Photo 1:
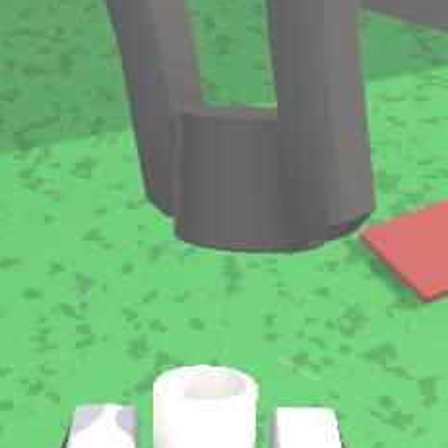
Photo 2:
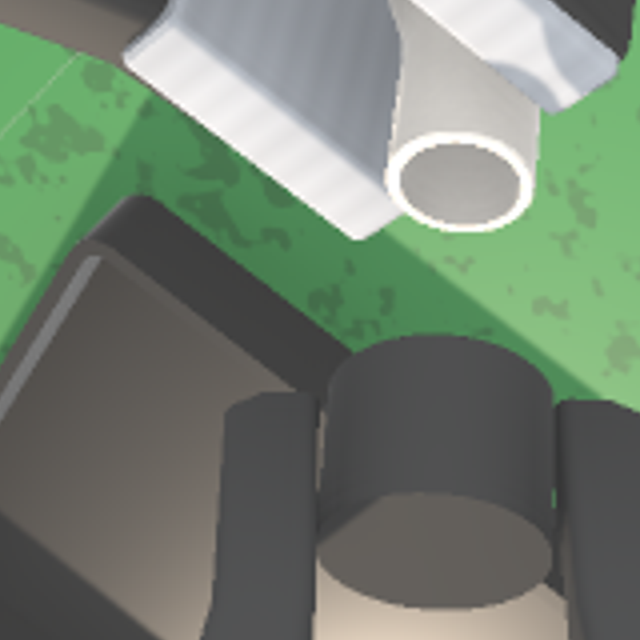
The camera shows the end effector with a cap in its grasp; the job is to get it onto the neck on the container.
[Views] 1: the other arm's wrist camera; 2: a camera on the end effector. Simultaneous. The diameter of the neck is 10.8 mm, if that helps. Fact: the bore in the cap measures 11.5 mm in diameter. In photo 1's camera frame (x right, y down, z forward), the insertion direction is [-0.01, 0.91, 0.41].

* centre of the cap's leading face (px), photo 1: [250, 238]
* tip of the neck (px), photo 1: [205, 384]
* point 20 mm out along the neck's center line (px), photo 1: [208, 192]
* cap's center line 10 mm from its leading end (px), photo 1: [256, 137]
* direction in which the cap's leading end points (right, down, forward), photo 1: [-0.04, 0.94, 0.34]
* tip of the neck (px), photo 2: [460, 185]
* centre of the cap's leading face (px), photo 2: [441, 395]
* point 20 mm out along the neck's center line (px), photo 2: [436, 408]
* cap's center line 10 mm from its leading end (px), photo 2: [434, 522]
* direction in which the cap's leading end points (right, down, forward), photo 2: [0.08, -0.77, 0.64]
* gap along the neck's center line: 15 mm
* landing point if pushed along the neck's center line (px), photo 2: [457, 238]
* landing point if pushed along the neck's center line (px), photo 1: [245, 370]

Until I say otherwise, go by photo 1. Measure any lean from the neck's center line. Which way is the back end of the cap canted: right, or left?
It's canted right.

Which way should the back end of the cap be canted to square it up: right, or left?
It should be canted left.

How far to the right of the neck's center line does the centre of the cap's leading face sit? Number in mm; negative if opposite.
4

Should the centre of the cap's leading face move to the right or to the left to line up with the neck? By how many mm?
left, 4 mm

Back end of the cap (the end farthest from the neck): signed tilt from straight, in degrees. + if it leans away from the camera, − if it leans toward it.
5°

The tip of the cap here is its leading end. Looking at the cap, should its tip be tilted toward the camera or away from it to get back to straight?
away

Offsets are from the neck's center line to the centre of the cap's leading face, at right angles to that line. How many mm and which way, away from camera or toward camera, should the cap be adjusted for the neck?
4 mm toward the camera.
